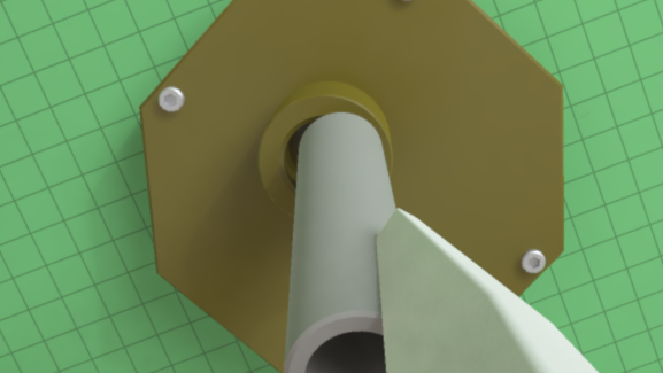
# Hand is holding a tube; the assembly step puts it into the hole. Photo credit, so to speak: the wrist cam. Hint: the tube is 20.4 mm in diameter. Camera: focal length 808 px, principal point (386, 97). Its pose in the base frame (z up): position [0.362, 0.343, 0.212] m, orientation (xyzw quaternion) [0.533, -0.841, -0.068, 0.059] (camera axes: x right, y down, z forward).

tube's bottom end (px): (340, 152)
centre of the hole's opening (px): (325, 161)
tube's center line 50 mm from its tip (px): (347, 247)
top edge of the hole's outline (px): (324, 120)
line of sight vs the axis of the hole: 15 degrees
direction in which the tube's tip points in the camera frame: [-0.08, -0.29, 0.95]
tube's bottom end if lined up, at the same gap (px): (324, 166)
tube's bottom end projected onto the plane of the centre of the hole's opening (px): (341, 147)
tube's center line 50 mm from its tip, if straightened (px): (333, 219)

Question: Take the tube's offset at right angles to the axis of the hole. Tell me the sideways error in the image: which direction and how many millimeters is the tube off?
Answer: Right, 4.0 mm

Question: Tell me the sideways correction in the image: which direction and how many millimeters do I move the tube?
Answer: Left, 4.0 mm

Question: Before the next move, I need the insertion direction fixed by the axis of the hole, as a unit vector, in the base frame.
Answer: [0.00, 0.00, -1.00]

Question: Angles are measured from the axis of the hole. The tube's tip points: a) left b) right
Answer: a

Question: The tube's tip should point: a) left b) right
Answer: b

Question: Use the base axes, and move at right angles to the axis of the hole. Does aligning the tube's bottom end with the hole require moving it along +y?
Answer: yes

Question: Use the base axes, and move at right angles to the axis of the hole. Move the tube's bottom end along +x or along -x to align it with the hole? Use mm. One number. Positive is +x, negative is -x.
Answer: -1.5

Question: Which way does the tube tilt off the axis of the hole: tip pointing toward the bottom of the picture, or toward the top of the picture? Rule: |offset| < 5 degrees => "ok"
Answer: up

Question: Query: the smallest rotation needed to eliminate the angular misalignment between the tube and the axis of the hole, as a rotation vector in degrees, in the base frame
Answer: [0, 7, 0]

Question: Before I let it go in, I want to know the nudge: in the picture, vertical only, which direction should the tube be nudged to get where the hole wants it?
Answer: Down
